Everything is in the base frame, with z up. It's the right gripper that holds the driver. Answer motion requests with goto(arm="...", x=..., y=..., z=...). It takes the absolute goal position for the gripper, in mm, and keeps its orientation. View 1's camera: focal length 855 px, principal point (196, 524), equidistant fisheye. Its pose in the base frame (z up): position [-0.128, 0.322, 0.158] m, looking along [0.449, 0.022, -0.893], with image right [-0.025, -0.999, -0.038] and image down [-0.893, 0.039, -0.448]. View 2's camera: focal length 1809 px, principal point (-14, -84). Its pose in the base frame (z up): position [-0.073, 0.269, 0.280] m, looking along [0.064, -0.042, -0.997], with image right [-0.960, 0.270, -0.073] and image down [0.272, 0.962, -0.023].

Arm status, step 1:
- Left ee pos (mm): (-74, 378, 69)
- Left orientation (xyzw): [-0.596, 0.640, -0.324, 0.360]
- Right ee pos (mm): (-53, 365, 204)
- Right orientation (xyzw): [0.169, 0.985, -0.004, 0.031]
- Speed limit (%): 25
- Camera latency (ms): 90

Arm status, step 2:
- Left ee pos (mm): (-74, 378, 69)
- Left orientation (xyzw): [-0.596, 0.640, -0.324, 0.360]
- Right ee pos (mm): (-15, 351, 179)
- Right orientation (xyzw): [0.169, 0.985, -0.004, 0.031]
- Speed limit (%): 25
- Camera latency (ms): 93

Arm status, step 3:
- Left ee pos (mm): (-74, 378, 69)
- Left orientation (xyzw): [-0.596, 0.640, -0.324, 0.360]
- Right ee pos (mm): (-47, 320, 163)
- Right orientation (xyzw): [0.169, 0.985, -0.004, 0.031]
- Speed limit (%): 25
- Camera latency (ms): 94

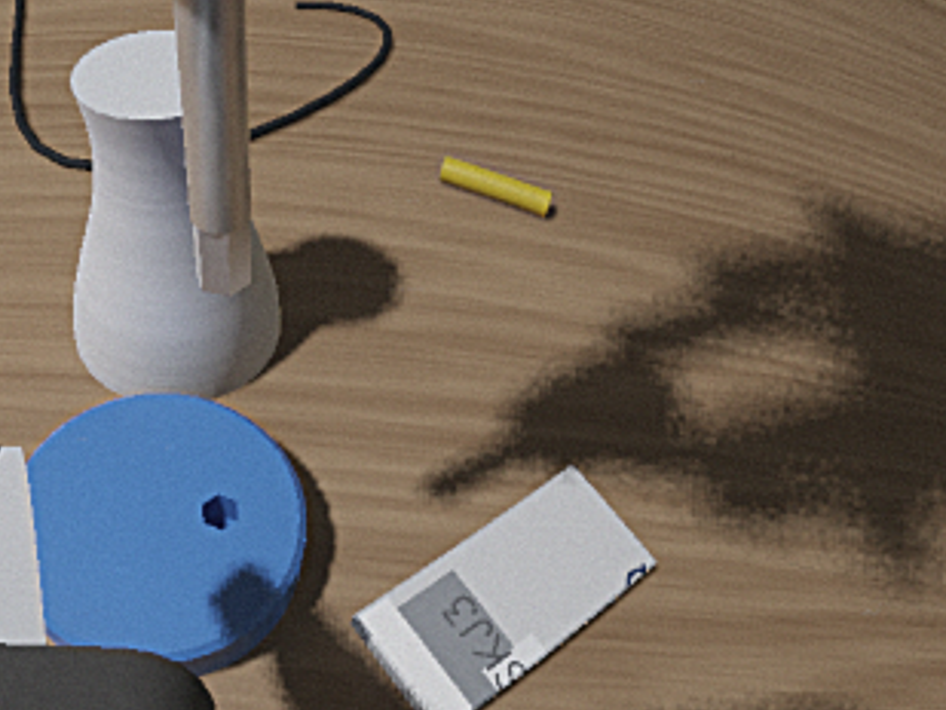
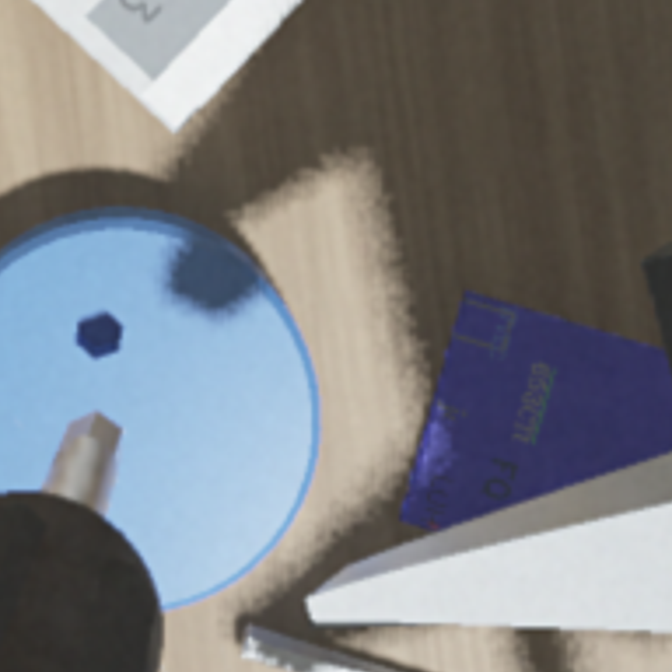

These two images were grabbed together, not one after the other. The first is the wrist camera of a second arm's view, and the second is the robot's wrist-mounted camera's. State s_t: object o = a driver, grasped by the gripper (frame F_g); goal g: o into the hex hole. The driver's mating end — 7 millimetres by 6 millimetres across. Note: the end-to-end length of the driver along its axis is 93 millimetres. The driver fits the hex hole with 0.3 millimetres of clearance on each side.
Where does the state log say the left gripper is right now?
(-74, 378, 69)
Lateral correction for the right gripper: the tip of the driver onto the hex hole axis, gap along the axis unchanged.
goto(arm="right", x=-46, y=321, z=163)
